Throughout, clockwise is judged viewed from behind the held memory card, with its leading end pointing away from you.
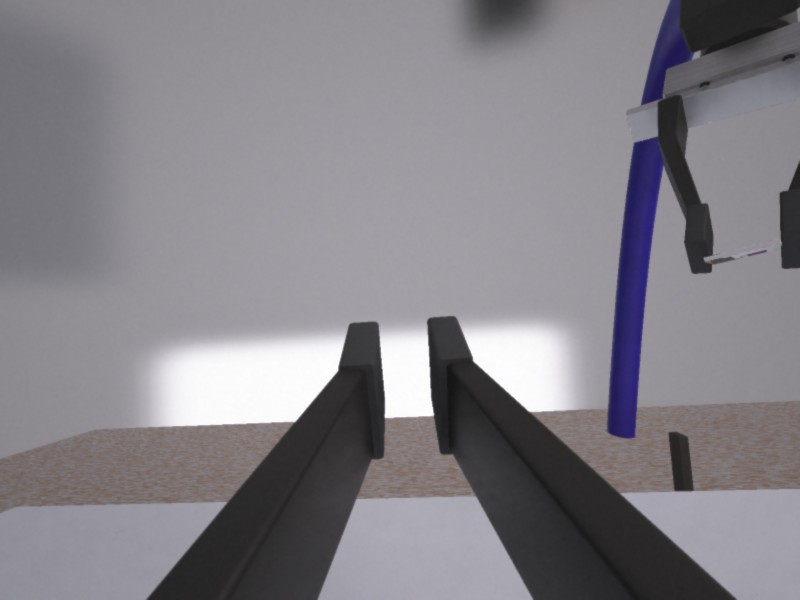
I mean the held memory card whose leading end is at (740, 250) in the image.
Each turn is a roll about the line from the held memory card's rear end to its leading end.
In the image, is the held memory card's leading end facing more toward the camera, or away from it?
toward

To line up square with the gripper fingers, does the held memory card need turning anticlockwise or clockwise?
anticlockwise
